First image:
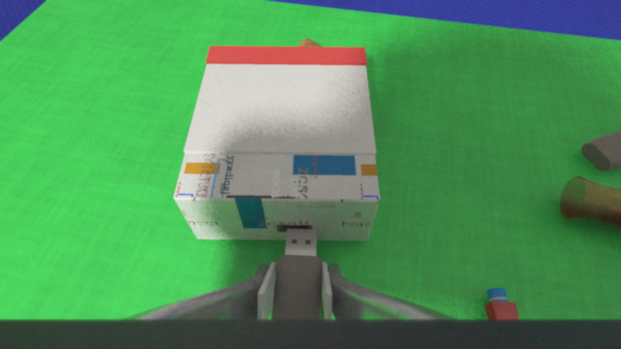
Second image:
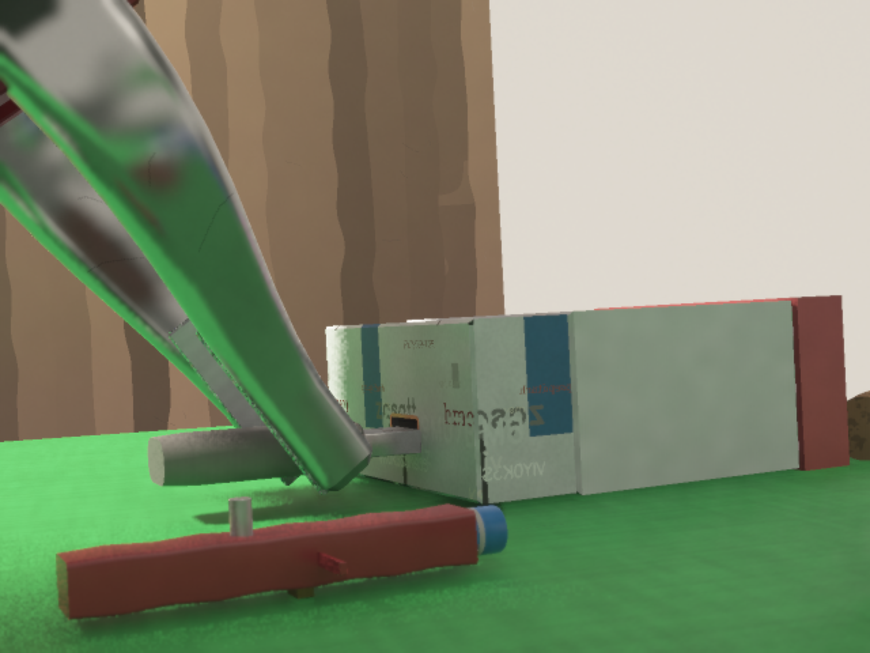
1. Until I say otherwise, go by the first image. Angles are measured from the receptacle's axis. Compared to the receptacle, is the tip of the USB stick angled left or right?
Right.
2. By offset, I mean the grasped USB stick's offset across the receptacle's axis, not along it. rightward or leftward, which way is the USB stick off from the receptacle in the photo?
rightward
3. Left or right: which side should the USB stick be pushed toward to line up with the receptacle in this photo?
left
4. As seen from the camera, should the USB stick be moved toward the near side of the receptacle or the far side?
near
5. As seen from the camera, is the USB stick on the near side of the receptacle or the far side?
far
